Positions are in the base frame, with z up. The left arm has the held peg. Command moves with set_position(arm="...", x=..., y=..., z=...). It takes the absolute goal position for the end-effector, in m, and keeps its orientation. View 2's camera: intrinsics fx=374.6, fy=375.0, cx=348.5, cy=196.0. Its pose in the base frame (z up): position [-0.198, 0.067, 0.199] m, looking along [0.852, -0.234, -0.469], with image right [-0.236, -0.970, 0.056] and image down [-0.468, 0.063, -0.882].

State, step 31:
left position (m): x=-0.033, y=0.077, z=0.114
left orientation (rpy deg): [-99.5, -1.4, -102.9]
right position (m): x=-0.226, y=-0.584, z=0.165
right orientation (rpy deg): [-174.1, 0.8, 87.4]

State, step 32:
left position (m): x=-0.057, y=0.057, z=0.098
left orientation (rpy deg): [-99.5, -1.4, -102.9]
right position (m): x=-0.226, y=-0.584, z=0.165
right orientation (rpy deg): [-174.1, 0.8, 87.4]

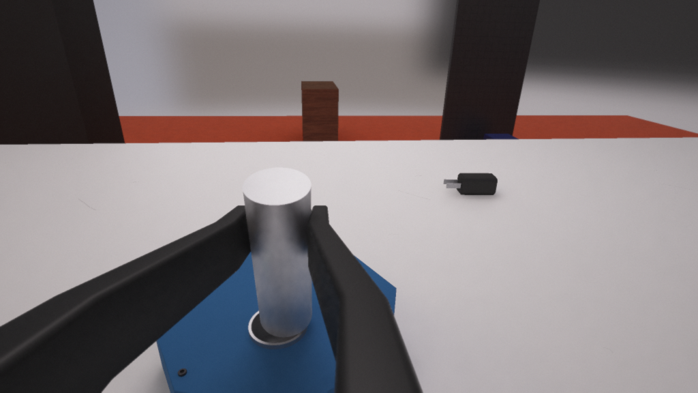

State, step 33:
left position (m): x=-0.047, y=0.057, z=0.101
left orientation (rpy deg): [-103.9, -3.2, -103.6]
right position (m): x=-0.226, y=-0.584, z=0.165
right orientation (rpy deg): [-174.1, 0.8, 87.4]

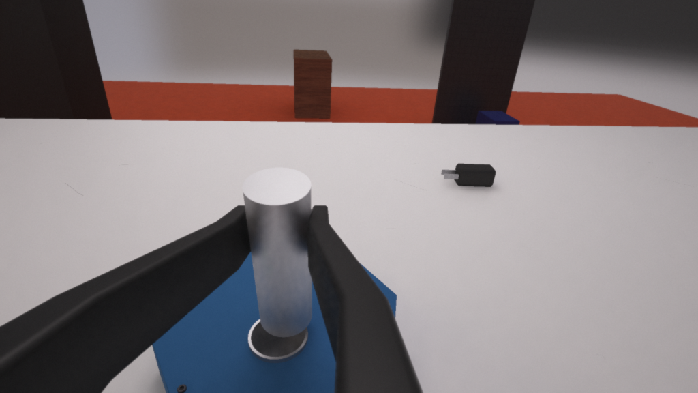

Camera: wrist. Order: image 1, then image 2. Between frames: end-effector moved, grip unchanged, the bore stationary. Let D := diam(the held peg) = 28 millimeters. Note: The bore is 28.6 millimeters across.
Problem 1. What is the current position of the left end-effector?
x=-0.047, y=0.057, z=0.101

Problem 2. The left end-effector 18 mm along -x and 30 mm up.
set_position(arm="left", x=-0.065, y=0.057, z=0.131)
